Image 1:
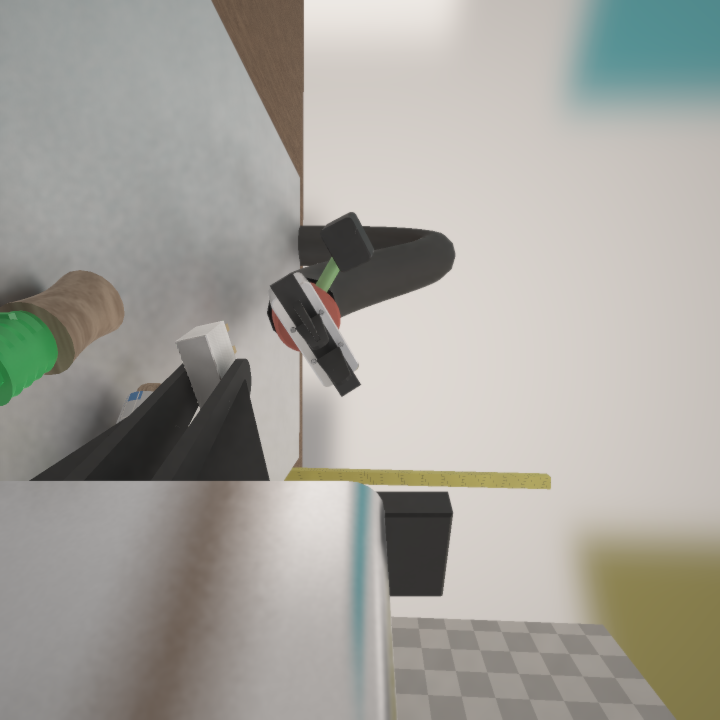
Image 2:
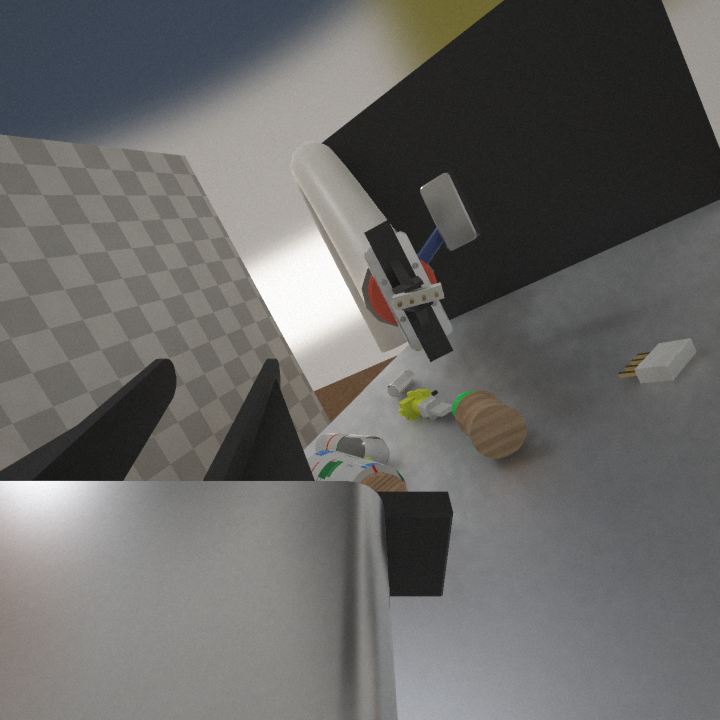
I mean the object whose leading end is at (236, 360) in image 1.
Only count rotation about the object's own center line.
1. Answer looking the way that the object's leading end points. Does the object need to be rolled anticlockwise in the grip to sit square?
no
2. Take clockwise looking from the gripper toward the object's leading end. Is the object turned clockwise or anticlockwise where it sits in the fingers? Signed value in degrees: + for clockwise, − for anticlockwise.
-12
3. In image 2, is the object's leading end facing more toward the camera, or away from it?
toward
